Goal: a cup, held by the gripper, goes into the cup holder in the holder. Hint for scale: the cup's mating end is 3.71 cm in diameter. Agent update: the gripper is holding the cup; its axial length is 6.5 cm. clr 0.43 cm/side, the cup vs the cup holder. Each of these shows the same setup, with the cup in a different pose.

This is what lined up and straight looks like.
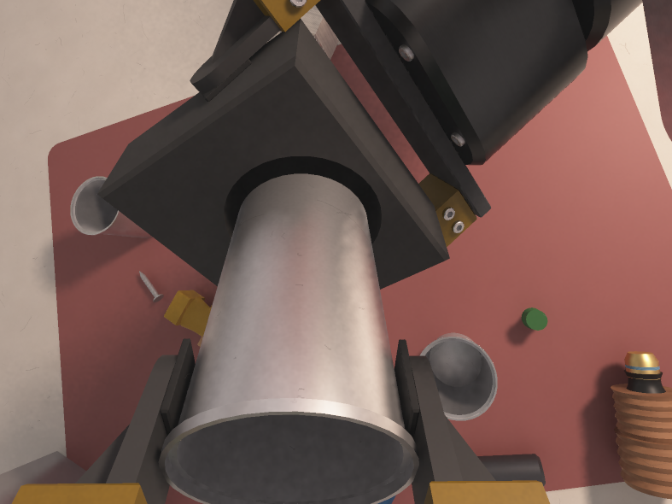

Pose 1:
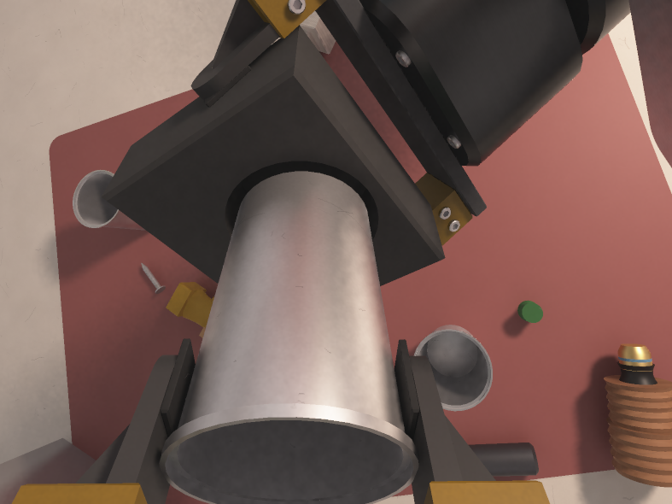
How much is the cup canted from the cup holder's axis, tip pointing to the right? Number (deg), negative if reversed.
0
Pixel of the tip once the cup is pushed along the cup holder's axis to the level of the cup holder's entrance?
(304, 213)
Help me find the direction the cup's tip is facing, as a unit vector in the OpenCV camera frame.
[-0.01, -0.64, 0.76]
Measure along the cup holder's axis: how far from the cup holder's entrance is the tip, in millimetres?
4.2 mm

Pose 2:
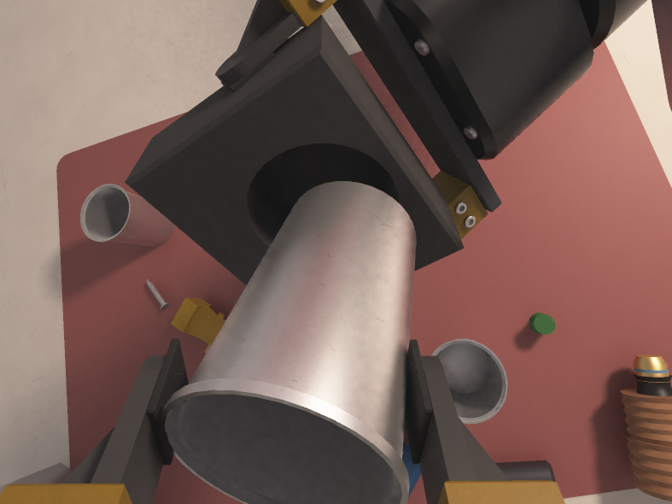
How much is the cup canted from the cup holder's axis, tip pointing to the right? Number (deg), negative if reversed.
14
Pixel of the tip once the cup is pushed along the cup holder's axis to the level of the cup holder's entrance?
(349, 216)
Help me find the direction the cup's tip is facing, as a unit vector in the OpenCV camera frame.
[0.23, -0.57, 0.79]
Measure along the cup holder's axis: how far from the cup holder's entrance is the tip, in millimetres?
8.6 mm

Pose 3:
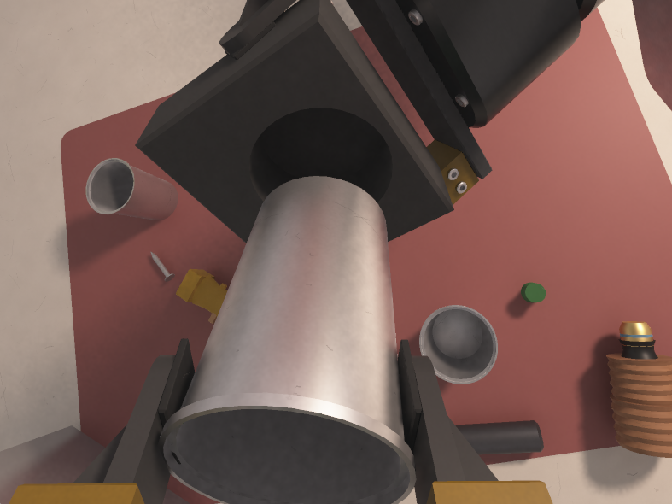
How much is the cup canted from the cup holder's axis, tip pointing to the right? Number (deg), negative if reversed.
6
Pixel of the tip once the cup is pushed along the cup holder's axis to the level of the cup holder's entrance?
(322, 183)
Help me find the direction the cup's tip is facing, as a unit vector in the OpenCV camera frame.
[0.08, -0.61, 0.79]
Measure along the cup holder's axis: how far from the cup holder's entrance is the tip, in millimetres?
21.5 mm

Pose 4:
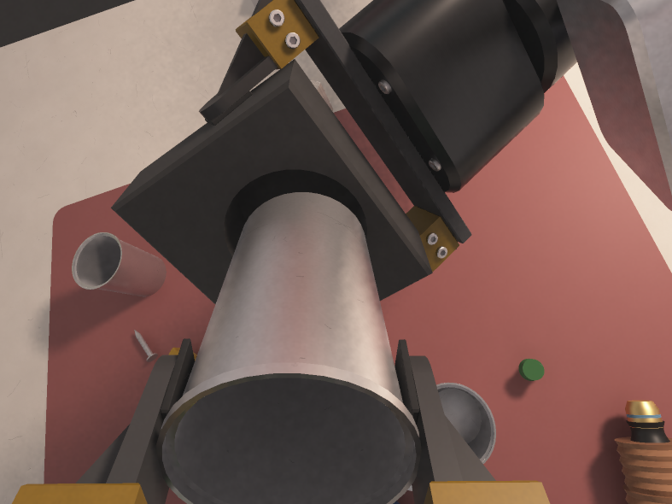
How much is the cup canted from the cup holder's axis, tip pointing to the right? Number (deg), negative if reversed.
0
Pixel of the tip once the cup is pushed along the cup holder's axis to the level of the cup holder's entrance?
(304, 228)
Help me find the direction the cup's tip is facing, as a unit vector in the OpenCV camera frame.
[-0.02, -0.48, 0.88]
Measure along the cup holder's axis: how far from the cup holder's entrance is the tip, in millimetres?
10.6 mm

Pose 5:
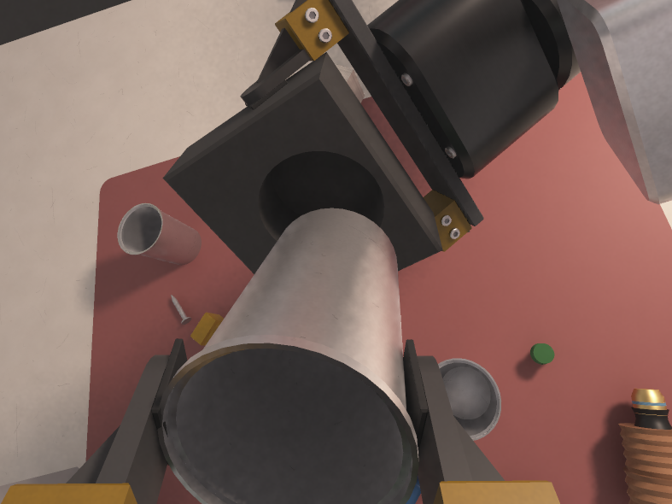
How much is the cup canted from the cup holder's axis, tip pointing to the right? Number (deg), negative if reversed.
6
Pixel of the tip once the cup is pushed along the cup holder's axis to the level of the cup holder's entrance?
(339, 209)
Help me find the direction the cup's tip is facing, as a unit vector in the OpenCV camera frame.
[0.14, -0.35, 0.92]
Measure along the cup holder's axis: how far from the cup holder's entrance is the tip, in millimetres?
31.3 mm

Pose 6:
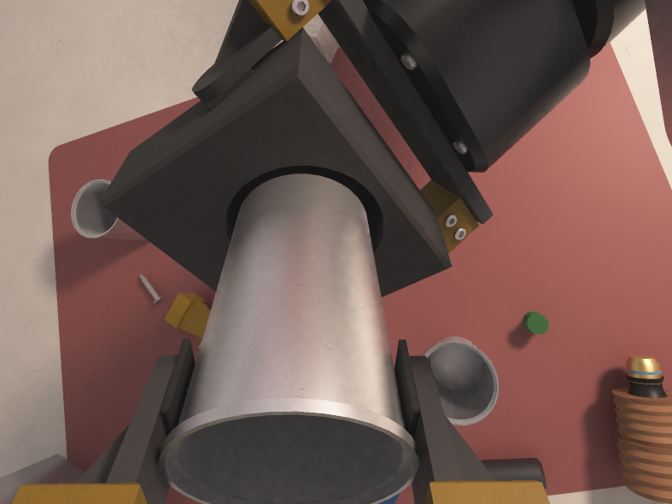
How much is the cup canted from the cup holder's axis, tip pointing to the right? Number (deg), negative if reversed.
0
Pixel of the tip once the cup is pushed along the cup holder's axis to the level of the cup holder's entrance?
(303, 225)
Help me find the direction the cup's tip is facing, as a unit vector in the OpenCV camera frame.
[-0.02, -0.62, 0.78]
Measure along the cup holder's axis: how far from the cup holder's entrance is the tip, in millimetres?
0.2 mm

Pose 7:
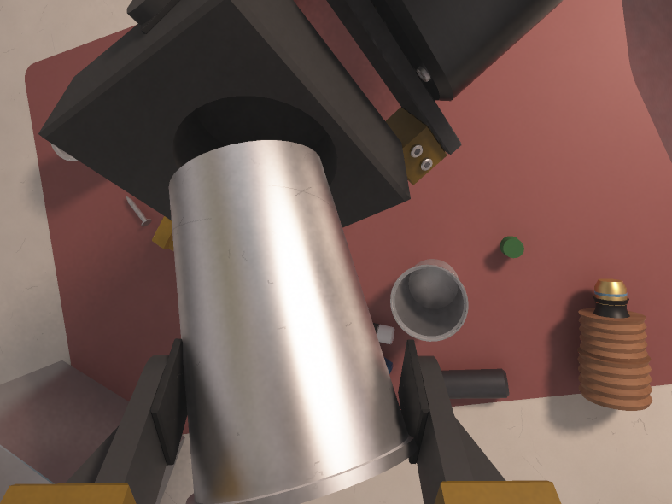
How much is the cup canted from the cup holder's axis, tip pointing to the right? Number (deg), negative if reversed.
-18
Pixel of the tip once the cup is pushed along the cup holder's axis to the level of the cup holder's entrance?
(254, 140)
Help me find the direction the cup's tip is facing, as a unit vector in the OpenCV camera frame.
[-0.25, -0.90, 0.36]
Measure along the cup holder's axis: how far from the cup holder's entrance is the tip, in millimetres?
14.6 mm
